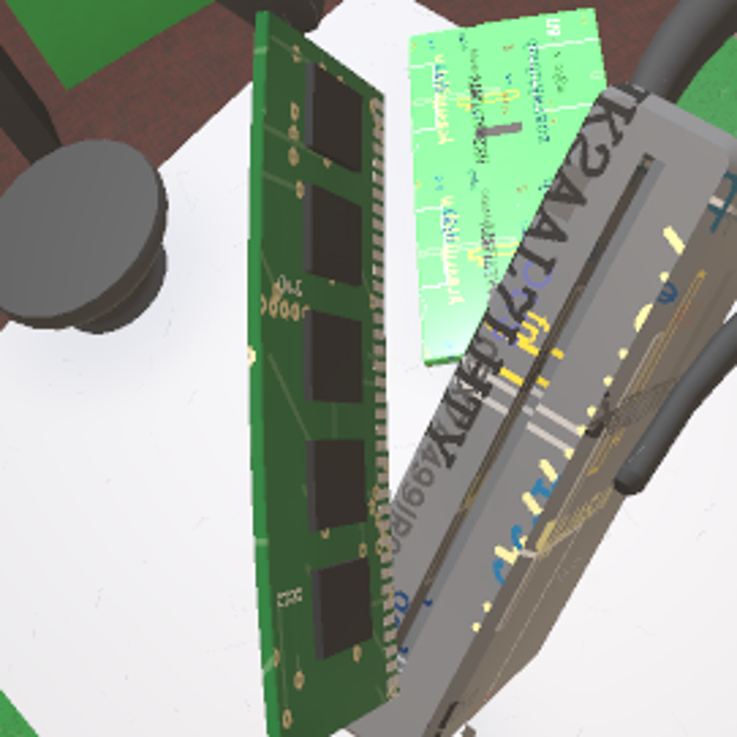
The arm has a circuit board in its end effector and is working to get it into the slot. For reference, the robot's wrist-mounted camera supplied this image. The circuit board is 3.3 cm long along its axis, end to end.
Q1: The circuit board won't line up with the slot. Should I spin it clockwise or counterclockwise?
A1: Spin it 32° clockwise.

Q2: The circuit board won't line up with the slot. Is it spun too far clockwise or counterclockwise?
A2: It's spun 32° too far counterclockwise.

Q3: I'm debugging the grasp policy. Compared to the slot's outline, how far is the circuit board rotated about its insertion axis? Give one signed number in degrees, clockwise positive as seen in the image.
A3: -32°

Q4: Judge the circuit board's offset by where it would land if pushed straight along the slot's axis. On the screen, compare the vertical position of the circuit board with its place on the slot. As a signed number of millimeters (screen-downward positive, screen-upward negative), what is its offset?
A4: -9.7 mm

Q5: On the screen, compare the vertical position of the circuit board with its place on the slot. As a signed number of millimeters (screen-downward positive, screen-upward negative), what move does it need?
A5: +9.7 mm

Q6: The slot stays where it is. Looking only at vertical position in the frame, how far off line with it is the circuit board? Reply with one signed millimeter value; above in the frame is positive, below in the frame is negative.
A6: +9.7 mm

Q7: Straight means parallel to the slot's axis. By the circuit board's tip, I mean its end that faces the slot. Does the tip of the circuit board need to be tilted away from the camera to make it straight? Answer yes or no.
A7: no

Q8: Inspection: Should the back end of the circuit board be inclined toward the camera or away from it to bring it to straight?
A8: The back end should be inclined 6° away from the camera.

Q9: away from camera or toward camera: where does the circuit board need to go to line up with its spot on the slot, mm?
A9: toward camera, 12.5 mm

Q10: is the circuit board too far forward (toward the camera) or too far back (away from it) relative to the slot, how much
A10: too far back, 12.5 mm

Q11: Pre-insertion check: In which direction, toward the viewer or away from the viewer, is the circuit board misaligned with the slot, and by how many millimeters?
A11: Away from the viewer, 12.5 mm

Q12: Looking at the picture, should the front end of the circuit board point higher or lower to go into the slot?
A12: higher
